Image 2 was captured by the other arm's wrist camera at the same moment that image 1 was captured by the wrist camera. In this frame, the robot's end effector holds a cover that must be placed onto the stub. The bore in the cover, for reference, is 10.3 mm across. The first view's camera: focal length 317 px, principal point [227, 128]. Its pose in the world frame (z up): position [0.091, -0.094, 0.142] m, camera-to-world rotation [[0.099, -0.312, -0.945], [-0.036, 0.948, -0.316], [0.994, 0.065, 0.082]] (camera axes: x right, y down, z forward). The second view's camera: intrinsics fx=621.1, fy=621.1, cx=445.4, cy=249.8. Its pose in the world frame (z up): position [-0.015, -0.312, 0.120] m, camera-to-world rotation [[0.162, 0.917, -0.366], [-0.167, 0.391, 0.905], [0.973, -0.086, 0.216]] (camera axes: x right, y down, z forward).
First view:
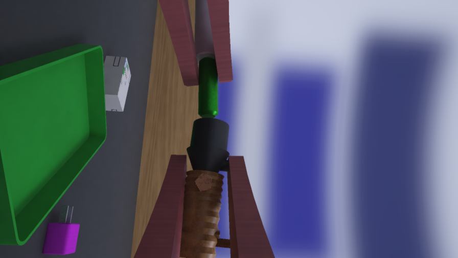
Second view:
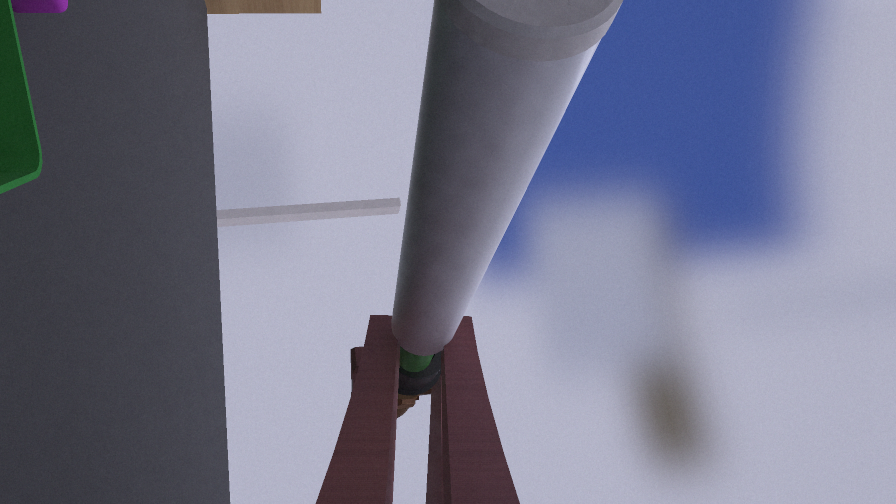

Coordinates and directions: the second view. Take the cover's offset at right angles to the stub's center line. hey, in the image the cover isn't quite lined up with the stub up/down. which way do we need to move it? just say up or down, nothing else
down
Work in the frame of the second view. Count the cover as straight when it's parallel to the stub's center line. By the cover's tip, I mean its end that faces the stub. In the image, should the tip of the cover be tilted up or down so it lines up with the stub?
down
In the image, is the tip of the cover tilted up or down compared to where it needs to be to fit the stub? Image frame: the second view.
up
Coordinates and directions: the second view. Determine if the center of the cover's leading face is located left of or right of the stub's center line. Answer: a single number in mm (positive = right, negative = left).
1.3
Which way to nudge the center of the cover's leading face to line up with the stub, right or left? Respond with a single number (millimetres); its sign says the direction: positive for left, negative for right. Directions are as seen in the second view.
1.3
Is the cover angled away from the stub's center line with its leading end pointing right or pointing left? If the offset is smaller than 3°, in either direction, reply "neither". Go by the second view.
Right
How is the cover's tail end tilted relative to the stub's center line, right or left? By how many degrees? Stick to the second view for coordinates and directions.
Left, 6°
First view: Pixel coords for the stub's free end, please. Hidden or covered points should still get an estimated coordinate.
[208, 116]
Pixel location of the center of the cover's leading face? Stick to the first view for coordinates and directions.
[211, 124]
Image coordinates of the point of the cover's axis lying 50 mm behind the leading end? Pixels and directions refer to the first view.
[198, 233]
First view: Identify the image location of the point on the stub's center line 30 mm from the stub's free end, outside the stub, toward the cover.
[207, 179]
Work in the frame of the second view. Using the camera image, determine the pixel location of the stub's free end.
[413, 355]
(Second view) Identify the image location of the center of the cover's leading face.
[417, 347]
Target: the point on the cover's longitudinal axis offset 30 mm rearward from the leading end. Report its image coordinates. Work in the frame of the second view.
[400, 375]
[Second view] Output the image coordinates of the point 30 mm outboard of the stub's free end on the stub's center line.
[407, 377]
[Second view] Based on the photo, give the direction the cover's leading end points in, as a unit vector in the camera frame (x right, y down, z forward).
[0.22, -0.43, -0.87]
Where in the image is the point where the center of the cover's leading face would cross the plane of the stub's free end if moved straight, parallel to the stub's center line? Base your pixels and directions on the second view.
[418, 344]
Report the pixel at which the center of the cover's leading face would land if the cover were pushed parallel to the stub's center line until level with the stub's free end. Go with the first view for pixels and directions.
[211, 118]
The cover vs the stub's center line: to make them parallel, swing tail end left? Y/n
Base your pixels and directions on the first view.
No
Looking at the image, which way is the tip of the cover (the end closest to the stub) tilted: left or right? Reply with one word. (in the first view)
right
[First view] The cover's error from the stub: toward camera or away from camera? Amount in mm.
Away from camera, 2.8 mm.
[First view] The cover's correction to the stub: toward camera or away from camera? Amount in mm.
Toward camera, 2.8 mm.
